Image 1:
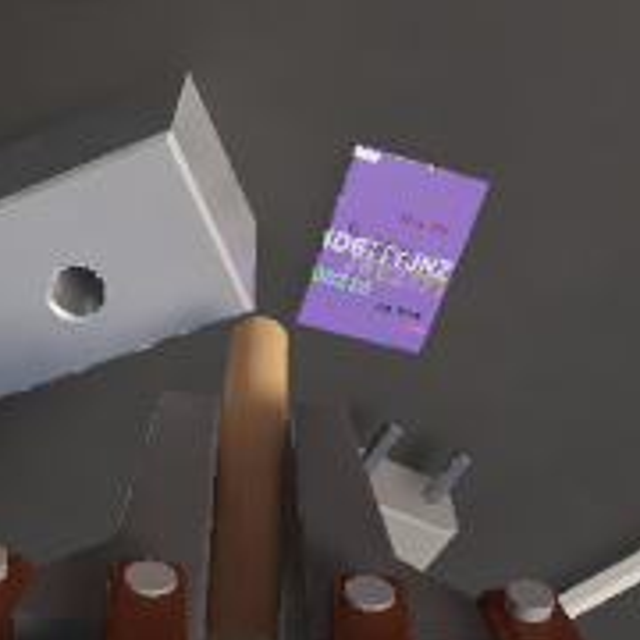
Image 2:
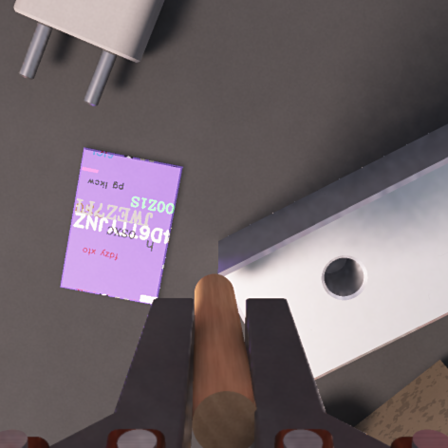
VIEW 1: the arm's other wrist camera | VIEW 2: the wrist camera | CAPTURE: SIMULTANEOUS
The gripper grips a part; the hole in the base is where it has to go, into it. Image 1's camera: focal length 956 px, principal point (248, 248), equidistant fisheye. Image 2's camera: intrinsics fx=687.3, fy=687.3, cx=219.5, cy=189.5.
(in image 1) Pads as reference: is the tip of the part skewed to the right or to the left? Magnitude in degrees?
2° right
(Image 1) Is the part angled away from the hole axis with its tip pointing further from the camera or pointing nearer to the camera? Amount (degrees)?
1° nearer
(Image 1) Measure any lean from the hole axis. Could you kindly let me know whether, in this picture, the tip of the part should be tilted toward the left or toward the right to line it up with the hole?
The tip should be tilted toward the left.
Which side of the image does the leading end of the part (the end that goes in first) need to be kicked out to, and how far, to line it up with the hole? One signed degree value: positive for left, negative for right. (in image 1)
2°
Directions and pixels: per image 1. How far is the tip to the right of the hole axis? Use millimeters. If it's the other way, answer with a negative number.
+31.4
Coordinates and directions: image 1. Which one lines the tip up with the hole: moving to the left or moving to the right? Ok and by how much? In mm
31.4 mm left
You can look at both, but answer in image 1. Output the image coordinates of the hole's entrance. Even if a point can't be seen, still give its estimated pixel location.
(77, 293)
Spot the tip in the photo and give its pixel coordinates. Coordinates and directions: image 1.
(259, 341)
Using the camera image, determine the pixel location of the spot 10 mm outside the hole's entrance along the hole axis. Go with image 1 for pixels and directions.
(66, 321)
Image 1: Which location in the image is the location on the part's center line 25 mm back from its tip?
(252, 433)
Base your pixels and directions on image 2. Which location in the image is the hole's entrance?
(344, 277)
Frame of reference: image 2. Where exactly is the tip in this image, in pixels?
(214, 293)
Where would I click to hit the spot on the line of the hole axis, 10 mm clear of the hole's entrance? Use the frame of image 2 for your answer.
(352, 289)
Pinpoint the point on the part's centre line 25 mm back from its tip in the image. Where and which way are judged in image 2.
(217, 328)
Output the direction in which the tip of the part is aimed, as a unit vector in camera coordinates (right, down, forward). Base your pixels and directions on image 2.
[-0.03, -0.12, 0.99]
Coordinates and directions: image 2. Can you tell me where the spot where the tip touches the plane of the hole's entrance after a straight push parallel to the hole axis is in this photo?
(214, 279)
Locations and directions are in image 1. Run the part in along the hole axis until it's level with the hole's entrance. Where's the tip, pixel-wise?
(259, 307)
